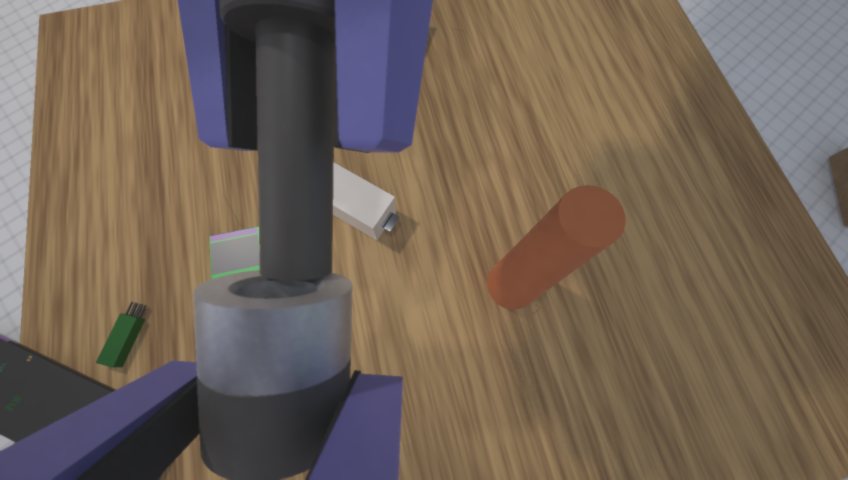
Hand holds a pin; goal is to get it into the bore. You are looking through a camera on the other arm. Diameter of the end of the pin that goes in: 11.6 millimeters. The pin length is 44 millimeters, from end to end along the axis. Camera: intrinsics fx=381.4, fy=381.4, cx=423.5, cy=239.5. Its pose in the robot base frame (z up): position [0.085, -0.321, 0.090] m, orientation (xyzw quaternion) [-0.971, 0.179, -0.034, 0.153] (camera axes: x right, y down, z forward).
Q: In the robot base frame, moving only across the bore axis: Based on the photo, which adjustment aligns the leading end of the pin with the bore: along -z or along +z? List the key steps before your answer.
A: Move right ≈ -2.8 mm, along [0.92, -0.24, -0.31]
Move farther from the camera ≈ -6.4 mm, along [-0.15, 0.52, -0.84]
z: -2.8 × -0.31 + -6.4 × -0.84 = 6.2 mm
So: +z
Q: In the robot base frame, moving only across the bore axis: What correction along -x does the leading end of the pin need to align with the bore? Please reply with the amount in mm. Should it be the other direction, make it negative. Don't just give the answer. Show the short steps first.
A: Move right ≈ -2.8 mm, along [0.92, -0.24, -0.31]
Move farther from the camera ≈ -6.4 mm, along [-0.15, 0.52, -0.84]
x: -2.8 × 0.92 + -6.4 × -0.15 = -1.6 mm
So: 1.6
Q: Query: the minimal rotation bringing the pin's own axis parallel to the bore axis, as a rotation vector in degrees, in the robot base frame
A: [0, 0, 0]
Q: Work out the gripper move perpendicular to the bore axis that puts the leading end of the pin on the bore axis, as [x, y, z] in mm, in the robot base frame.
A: [-1.7, -2.7, 6.3]
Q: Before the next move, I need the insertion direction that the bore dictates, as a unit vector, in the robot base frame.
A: [-0.36, -0.82, -0.45]
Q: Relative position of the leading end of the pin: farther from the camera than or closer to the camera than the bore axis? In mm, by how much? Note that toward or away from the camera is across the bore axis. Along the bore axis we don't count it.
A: 6.4 mm farther
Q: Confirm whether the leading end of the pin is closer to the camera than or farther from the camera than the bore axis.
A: Farther
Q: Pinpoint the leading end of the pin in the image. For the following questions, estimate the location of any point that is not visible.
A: (297,271)
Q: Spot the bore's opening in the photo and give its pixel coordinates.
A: (278,285)
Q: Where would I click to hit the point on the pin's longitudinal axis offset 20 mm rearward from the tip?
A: (296,150)
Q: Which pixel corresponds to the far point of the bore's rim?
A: (279,275)
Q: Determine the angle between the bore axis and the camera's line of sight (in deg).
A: 75
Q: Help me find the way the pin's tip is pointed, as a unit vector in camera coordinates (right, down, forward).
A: [-0.05, 0.99, 0.15]
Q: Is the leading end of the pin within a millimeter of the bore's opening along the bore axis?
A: Yes
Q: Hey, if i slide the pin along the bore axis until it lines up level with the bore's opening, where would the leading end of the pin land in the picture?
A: (297,274)
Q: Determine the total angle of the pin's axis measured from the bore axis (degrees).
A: 0
